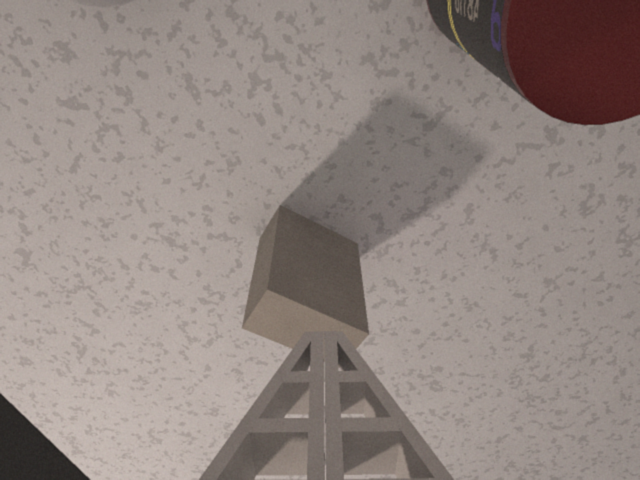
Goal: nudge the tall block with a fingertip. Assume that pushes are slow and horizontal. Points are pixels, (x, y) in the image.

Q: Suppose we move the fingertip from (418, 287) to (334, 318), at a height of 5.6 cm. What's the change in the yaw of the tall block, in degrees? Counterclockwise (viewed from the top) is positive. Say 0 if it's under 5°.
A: -37
